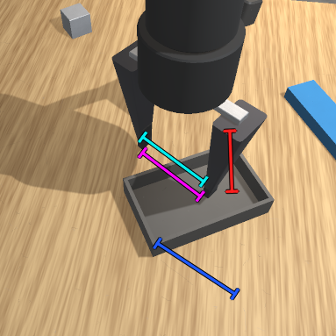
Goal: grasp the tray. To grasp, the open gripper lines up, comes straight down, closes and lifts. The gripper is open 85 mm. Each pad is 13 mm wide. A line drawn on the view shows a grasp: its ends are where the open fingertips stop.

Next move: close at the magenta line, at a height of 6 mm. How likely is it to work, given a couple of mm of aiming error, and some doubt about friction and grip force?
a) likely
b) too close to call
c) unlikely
a
